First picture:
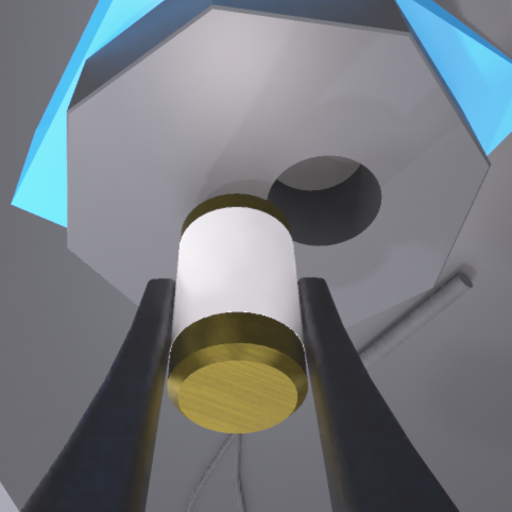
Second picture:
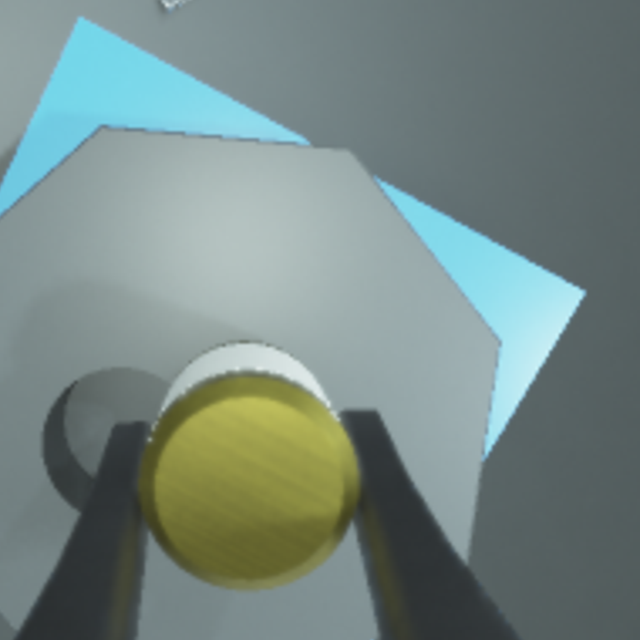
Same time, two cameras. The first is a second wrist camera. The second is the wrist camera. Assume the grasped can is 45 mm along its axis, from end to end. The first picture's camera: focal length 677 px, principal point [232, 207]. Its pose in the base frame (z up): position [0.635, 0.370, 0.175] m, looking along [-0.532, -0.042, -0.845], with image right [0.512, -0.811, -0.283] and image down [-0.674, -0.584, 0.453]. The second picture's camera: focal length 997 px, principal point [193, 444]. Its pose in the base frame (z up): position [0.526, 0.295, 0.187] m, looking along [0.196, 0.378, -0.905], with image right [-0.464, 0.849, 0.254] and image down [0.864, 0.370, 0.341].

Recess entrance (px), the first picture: [323, 203]
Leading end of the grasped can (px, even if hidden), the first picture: [236, 231]
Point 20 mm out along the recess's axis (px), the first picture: [334, 262]
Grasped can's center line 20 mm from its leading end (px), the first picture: [236, 295]
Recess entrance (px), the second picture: [121, 447]
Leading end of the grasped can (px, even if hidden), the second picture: [244, 419]
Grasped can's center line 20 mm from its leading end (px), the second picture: [246, 445]
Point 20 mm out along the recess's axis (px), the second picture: [106, 475]
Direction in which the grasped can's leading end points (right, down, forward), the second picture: [0.04, -0.20, 0.98]
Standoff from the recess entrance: 4.8 mm
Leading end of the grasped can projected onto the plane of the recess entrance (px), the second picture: [244, 414]
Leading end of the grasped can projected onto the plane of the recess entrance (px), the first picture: [236, 218]
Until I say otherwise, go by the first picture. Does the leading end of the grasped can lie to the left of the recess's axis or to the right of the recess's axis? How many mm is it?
20.5 mm left
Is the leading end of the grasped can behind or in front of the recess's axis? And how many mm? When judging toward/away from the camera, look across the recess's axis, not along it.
2.2 mm behind
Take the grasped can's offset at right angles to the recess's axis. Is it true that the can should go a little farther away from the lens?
No
